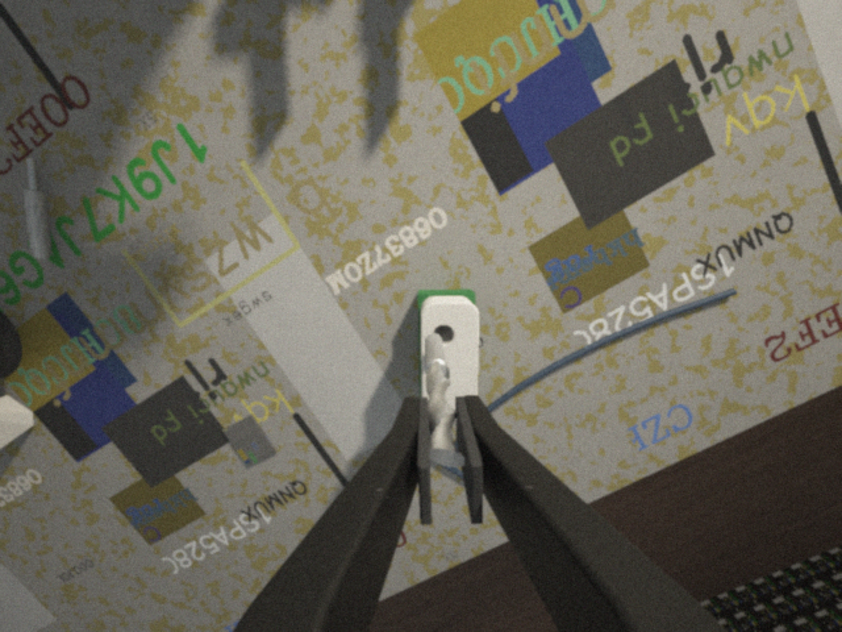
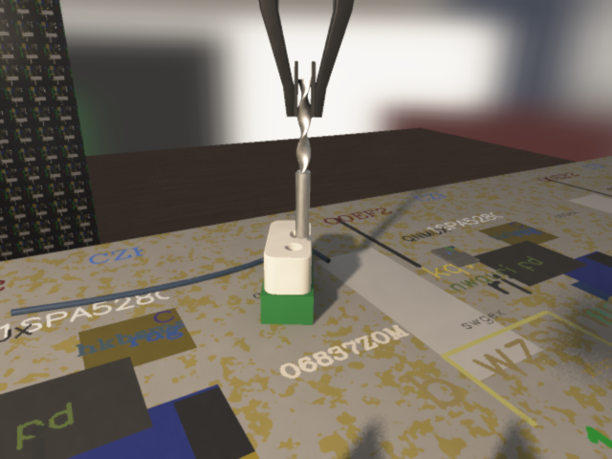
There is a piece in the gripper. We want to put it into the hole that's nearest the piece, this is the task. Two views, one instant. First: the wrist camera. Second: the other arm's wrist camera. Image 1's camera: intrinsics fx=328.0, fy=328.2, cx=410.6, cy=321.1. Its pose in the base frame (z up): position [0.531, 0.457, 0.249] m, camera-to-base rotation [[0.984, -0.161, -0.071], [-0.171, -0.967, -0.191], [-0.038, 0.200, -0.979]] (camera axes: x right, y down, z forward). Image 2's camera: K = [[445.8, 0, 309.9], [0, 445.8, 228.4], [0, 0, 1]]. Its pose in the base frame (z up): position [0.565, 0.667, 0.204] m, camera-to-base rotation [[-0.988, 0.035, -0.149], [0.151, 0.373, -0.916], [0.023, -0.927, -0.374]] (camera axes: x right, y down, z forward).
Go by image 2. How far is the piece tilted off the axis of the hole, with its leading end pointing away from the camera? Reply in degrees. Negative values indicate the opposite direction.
0

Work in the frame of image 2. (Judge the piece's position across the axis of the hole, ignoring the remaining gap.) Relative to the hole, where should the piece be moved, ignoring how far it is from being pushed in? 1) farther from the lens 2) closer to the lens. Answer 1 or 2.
2

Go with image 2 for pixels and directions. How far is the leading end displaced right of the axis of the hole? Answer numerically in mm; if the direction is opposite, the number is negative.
5.2

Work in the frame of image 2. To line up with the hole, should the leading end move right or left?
left
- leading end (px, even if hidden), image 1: [433, 341]
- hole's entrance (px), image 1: [443, 335]
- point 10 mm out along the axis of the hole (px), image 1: [444, 340]
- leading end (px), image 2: [302, 236]
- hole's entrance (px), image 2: [293, 246]
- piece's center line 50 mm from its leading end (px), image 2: [303, 156]
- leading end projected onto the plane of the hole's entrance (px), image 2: [302, 246]
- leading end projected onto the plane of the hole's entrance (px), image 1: [433, 337]

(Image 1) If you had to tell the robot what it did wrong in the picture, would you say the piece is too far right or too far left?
I'd say it's too far left.

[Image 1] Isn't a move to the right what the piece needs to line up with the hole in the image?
Yes
